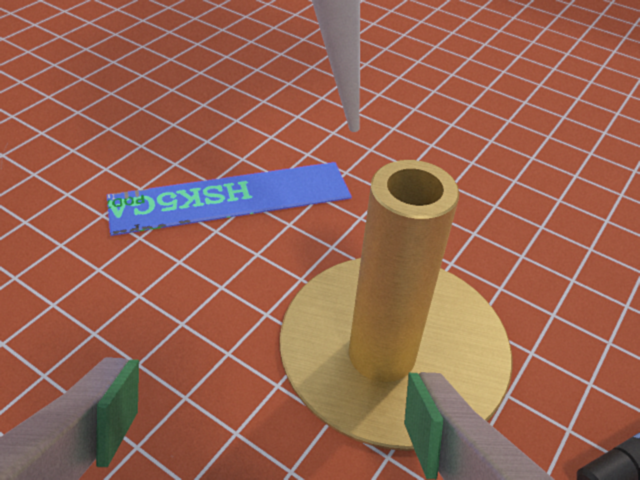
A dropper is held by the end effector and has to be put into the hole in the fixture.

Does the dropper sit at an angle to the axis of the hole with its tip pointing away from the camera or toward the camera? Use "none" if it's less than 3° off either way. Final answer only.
away
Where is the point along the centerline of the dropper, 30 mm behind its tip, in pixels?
(337, 10)
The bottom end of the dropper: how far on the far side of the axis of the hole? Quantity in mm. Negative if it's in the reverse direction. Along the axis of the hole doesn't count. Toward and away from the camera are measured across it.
8.5
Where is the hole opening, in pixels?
(415, 186)
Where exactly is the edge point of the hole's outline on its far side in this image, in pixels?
(416, 168)
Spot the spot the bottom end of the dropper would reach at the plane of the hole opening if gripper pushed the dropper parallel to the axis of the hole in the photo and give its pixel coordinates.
(351, 151)
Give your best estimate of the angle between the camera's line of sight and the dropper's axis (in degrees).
41°
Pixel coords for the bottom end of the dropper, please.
(354, 128)
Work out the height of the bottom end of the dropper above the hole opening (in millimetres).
6.2 mm
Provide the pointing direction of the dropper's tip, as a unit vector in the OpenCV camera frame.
[0.14, 0.52, 0.84]
